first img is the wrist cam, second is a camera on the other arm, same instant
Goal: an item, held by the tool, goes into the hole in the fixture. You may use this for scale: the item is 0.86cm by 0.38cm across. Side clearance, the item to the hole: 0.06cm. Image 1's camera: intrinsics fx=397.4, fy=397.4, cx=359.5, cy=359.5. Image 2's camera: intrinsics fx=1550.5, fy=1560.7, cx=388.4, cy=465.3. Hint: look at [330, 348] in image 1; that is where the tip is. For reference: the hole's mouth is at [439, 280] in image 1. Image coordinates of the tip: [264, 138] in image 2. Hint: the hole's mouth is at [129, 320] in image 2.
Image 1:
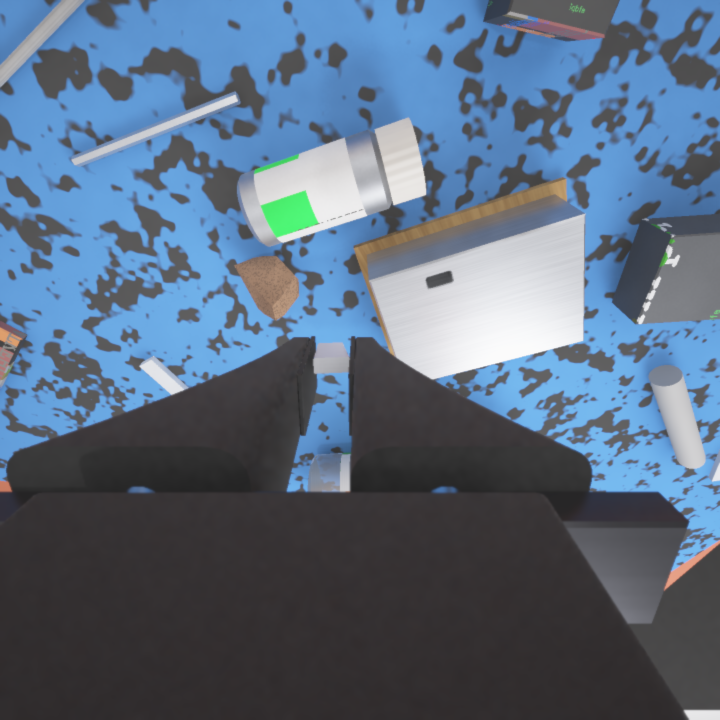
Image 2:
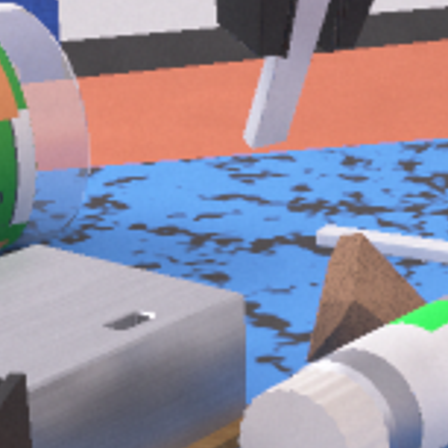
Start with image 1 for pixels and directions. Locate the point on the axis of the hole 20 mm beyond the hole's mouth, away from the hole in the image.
[449, 305]
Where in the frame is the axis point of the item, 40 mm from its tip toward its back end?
[331, 363]
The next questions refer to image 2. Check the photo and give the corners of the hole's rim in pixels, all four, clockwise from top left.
[102, 325], [136, 310], [156, 316], [122, 330]
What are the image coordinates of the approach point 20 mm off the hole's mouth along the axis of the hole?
[124, 217]
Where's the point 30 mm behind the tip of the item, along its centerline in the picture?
[300, 18]
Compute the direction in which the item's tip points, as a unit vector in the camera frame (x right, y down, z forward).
[-0.29, 0.60, 0.75]
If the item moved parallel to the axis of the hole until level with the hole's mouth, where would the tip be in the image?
[265, 264]
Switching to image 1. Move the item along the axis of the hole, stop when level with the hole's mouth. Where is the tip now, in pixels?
[333, 309]
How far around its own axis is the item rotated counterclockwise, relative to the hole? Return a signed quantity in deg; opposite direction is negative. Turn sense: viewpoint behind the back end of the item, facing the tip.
-18
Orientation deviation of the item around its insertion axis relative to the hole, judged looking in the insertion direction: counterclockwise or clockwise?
clockwise
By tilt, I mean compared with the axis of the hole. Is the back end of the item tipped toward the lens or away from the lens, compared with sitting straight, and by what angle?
Toward the lens, 29°
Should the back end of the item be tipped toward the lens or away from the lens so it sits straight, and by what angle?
Away from the lens, 29°
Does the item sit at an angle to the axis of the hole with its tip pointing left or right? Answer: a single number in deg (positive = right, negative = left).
-8
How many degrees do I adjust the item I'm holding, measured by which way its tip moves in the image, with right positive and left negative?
8°
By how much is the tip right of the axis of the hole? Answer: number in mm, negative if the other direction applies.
-42
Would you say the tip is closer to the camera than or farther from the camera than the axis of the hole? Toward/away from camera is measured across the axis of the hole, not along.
farther
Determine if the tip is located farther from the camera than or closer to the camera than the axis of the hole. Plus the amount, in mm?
farther, 6 mm
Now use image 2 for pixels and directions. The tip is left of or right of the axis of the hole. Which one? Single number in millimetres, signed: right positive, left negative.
27
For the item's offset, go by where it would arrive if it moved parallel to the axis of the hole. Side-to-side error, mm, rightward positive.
27 mm
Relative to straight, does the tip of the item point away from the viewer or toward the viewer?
away
